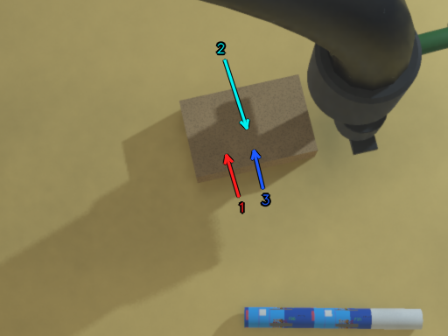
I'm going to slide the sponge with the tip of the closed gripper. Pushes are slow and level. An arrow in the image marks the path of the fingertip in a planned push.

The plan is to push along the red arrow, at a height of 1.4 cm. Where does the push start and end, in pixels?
From (238, 196) to (226, 155)

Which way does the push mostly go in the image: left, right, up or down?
up

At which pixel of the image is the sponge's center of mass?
(247, 129)

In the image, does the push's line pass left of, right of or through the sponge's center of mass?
Left of it

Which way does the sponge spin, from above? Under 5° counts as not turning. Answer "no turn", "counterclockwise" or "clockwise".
clockwise
